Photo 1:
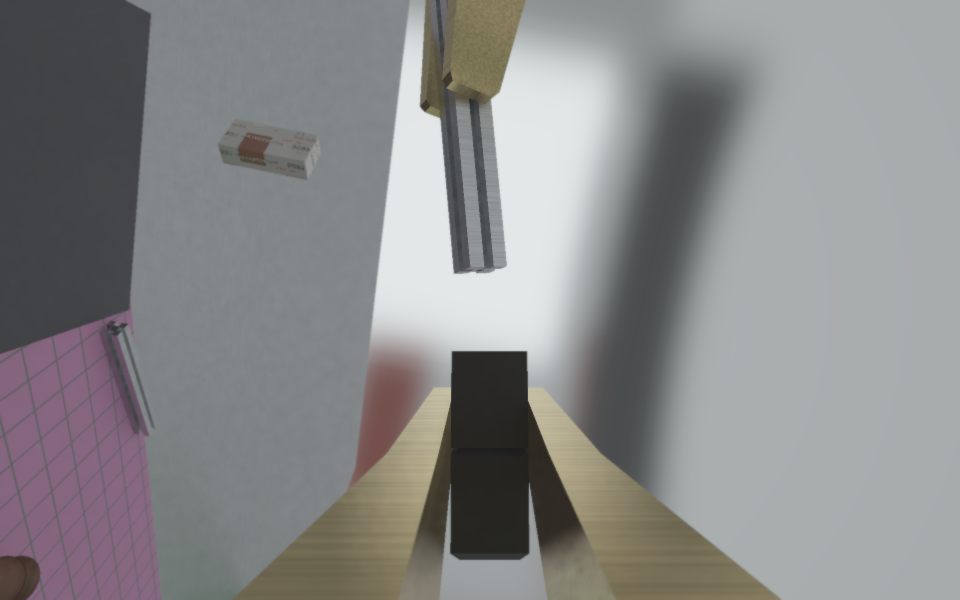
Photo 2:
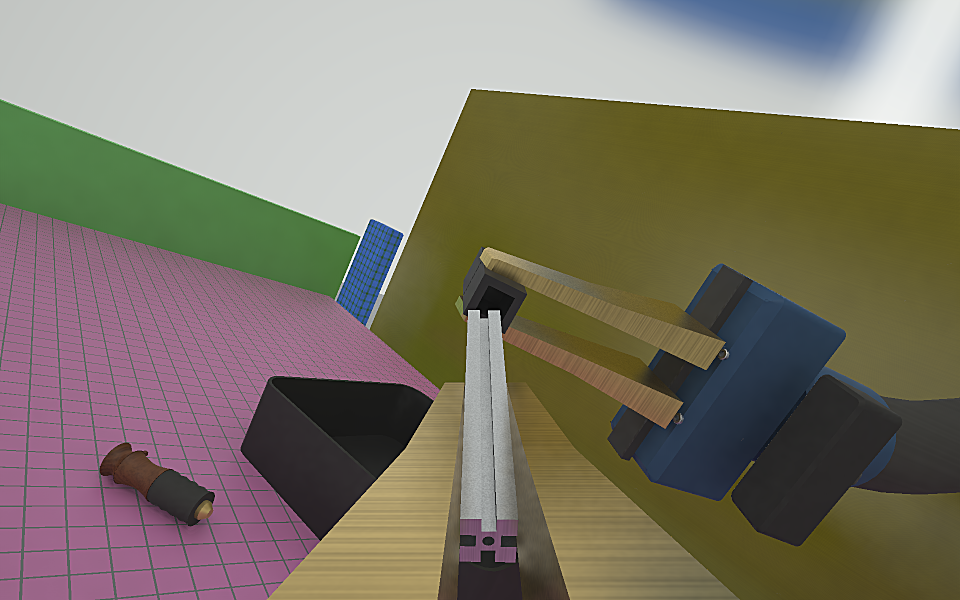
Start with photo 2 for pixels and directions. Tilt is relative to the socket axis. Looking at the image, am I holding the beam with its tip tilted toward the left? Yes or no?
No

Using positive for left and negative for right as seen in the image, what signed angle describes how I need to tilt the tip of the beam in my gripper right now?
2°

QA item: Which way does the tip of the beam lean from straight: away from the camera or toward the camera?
The tip leans 5° toward the camera.

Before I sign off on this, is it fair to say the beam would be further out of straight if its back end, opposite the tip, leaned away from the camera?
Yes

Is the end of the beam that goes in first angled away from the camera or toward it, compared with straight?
toward

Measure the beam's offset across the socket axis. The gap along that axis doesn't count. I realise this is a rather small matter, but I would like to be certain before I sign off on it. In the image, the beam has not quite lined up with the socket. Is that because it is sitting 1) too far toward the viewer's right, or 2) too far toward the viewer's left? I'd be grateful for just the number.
2

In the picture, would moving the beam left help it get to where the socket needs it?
No

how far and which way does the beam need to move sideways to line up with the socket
4.6 mm right

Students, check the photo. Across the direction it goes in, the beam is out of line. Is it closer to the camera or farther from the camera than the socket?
Closer

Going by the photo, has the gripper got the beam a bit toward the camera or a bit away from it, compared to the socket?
A bit toward the camera, 0.6 mm.

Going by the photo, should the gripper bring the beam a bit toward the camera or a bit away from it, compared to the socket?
A bit away from the camera, 0.6 mm.

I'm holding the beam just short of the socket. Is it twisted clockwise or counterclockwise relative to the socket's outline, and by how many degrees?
Counterclockwise, 26 degrees.

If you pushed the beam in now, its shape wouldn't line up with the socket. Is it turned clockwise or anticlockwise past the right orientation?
It's turned anticlockwise past it.
